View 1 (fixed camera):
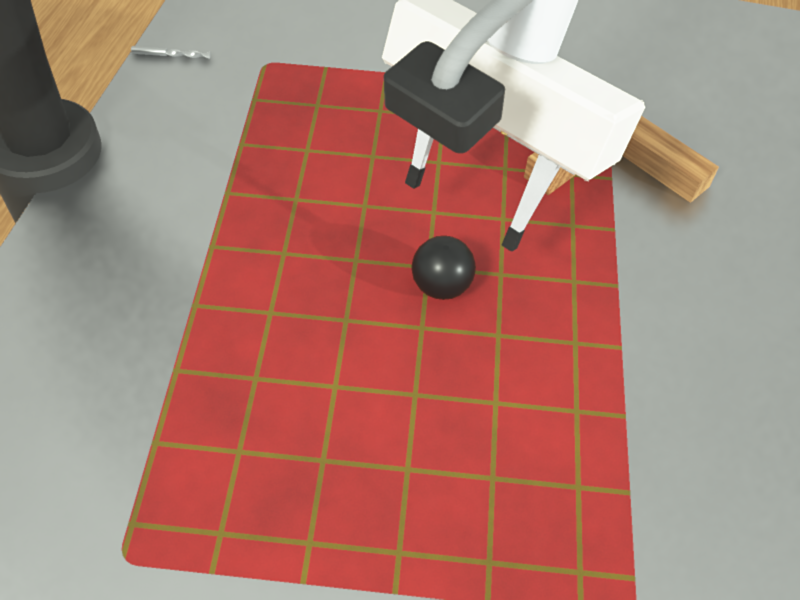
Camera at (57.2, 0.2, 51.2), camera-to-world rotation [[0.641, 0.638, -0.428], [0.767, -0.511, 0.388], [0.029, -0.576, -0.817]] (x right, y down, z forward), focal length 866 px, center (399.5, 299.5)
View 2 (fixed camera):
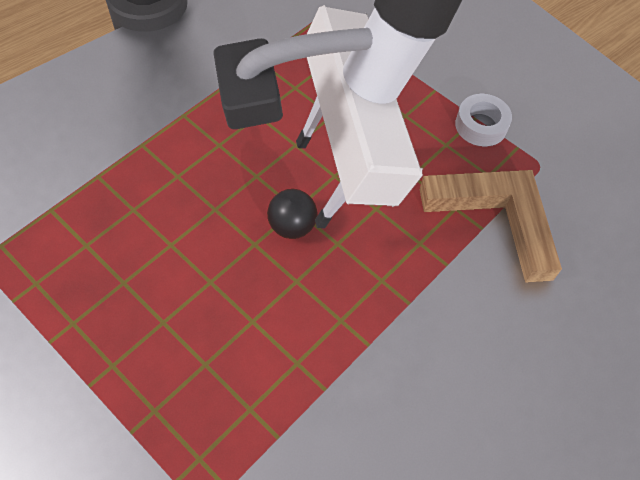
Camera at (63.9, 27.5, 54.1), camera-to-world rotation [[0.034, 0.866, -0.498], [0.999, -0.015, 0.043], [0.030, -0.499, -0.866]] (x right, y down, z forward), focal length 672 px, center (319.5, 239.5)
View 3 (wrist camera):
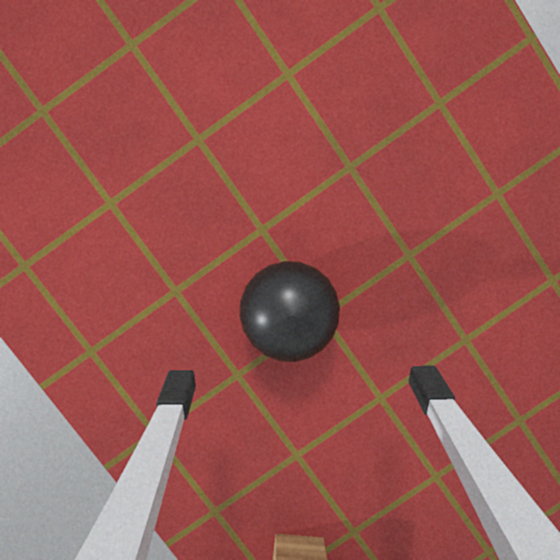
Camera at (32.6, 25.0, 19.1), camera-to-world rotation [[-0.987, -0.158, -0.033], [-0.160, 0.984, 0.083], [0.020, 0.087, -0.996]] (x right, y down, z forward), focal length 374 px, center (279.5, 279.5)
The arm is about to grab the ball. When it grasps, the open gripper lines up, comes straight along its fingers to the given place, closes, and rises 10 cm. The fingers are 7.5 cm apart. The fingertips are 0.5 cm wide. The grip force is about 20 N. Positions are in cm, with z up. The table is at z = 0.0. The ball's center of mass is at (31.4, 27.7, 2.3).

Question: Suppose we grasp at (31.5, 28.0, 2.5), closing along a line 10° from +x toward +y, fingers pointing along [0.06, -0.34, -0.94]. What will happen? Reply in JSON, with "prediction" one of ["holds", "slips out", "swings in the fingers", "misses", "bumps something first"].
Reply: {"prediction": "holds"}
